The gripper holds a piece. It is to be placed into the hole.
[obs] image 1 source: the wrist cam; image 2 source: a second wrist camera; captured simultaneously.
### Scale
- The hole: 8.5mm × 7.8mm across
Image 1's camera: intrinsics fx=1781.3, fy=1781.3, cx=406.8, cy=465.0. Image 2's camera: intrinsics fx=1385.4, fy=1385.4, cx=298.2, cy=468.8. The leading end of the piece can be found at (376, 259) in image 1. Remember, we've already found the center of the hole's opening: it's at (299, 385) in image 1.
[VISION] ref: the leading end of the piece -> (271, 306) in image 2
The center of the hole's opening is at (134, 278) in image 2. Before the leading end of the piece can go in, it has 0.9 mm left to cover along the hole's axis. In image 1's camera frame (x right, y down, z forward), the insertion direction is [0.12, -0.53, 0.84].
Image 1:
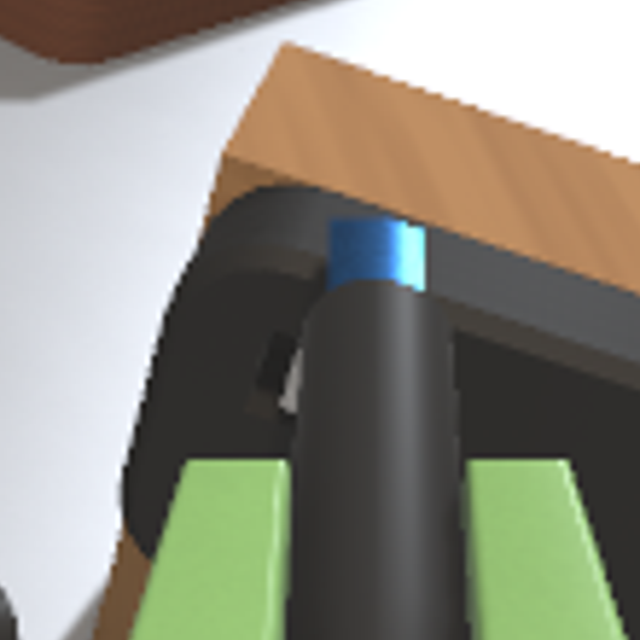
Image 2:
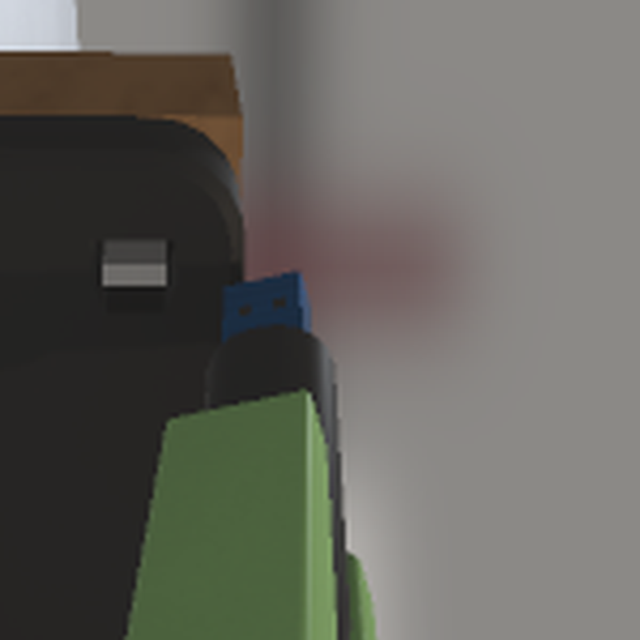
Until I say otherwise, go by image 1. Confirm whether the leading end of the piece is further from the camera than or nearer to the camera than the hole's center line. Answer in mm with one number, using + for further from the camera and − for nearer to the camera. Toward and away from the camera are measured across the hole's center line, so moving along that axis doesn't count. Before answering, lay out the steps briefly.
Image 1: leading end at (376, 259), hole at (299, 385)
Image 2: leading end at (271, 306), hole at (134, 278)
Let g be the gap along the axis, d the offset away from image 1's camera, and s the offset to the right in image 1
s ≈ 2.7 mm
In image 1 it looks -11.6 mm out along the axis: 0.52 g + 0.85 d - 0.01 s = -11.6
In image 2 it looks 14.3 mm across the axis (right is positive): -1.0 d + 0.07 s = 14.3
Solving: g = 0.8 mm, d = -14.1 mm
=> -14.1
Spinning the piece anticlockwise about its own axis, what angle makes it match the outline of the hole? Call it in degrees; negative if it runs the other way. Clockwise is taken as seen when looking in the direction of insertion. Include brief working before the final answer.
Across its leading end, its midline runs from (330, 259) to (421, 259)
Matched to the hole, that would run from (332, 248) to (419, 270)
So it's rolled about 16° anticlockwise
=> -16
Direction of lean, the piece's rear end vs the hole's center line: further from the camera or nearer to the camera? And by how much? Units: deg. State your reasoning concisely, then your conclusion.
Leading end at (376, 259)
30 mm back along its center line: (377, 494)
If it were straight, that would be at (314, 453)
The difference has a component of 22.2 px further from the camera
At about 12.46 px/mm, that's 22.2 / 12.46 = 1.8 mm
Its rear end leans asin(1.8 / 30) = 3° that way, so its leading end points nearer to the camera
=> 3 deg further
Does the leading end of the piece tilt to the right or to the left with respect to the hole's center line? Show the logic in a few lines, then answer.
Leading end at (376, 259)
30 mm back along its center line: (377, 494)
If it were straight, that would be at (314, 453)
The difference has a component of 72.7 px to the right
At about 14.95 px/mm, that's 72.7 / 14.95 = 4.9 mm
Its rear end leans asin(4.9 / 30) = 9° that way, so its leading end points to the left
=> Left
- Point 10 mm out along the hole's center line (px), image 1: (278, 446)
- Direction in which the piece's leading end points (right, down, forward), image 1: [-0.02, -0.62, 0.79]
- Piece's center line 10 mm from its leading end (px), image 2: (271, 360)
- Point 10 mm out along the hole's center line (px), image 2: (131, 316)
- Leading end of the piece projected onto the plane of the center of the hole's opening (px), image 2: (271, 303)
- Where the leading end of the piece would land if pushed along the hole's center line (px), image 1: (377, 254)
